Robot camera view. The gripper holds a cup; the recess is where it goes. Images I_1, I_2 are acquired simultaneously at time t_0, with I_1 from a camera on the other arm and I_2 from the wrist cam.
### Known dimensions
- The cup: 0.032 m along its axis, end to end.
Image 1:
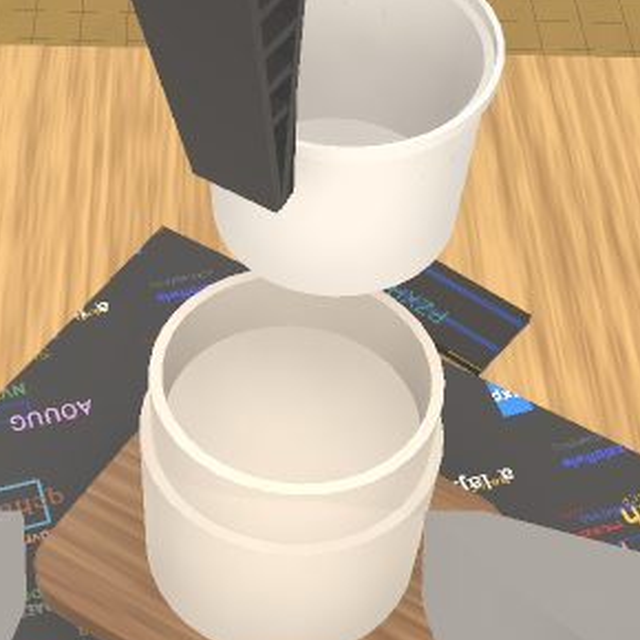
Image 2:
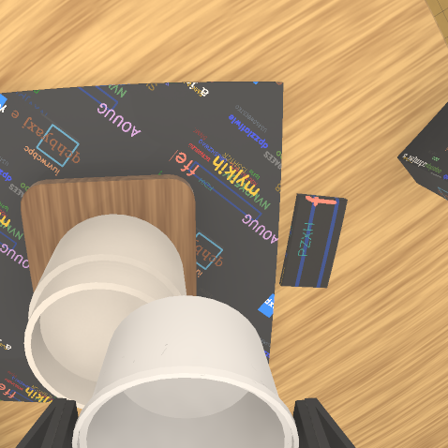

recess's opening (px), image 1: (297, 373)
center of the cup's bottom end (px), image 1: (334, 203)
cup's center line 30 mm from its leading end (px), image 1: (344, 50)
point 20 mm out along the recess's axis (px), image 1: (305, 286)
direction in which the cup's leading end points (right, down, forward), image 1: [0.00, 0.53, 0.85]
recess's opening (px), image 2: (104, 354)
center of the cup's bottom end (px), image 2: (185, 363)
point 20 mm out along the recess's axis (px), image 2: (97, 400)
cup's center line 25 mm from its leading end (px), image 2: (185, 434)
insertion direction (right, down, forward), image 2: [-0.06, -0.32, 0.94]
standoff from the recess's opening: 15 mm
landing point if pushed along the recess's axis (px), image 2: (182, 330)
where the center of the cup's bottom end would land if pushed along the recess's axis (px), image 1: (326, 269)
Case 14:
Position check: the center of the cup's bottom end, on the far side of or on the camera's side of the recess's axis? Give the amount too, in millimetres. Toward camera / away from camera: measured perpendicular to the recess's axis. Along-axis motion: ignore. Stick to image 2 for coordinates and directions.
camera's side, 10 mm
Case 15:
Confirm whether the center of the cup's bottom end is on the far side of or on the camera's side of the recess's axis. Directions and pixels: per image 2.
camera's side
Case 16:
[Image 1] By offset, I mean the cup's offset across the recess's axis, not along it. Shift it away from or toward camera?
Toward
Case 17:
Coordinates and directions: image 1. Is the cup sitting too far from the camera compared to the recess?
Yes
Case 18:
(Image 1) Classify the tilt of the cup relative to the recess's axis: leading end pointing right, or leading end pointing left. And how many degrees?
right, 2 degrees
